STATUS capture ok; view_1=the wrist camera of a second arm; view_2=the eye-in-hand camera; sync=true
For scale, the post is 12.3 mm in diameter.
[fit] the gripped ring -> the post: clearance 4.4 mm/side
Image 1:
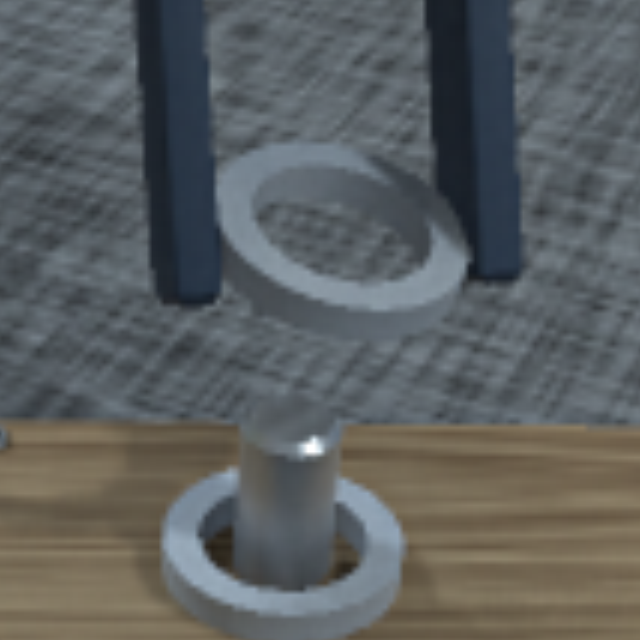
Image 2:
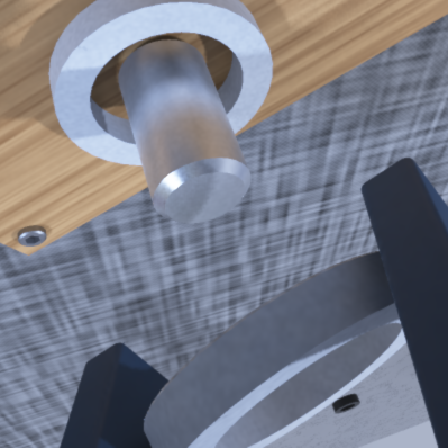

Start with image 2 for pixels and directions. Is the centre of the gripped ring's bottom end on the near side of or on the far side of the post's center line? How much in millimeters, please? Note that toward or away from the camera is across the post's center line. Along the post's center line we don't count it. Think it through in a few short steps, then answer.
Image 2: leading end at (283, 345), post at (205, 198)
Image 1: leading end at (331, 256), post at (292, 418)
Let g be the gap along the axis, d the offset away from image 2's camera, and s the offset to the right in image 2
s ≈ 2.5 mm
In image 2 it looks 16.1 mm out along the axis: 0.83 g + 0.55 d - 0.01 s = 16.1
In image 1 it looks 18.9 mm out along the axis: 0.82 g - 0.57 d - 0.11 s = 18.9
Solving: g = 21.4 mm, d = -2.9 mm
So: near side, 2.9 mm
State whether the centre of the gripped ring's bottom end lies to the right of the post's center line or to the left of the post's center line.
right
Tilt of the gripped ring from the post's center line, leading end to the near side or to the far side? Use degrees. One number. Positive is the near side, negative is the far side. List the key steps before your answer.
If it were straight, the gripped ring would be seen about 71° from end-on
It's seen about 76° from end-on
Its tail end leans 76 - 71 = 5° to the far side, so its leading end points to the near side
So: 5
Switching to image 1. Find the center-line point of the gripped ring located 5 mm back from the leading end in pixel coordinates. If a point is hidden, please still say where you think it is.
(342, 222)
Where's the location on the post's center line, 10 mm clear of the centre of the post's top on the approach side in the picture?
(297, 348)
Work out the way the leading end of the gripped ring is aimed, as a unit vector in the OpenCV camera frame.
[-0.20, 0.72, 0.67]
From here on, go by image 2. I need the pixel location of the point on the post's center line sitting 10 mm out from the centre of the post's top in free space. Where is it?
(230, 269)
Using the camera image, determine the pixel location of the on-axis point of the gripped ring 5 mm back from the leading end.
(311, 390)
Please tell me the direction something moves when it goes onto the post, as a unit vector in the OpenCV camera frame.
[-0.34, -0.77, 0.54]
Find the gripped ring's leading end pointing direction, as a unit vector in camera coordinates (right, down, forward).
[-0.53, -0.72, 0.45]
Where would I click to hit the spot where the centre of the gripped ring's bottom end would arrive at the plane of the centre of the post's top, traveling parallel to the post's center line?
(221, 178)
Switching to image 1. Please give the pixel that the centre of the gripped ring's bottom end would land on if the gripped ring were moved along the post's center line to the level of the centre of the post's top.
(318, 407)
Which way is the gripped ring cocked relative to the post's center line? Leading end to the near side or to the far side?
far side
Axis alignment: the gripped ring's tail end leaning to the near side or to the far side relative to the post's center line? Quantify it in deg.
near side, 6 degrees
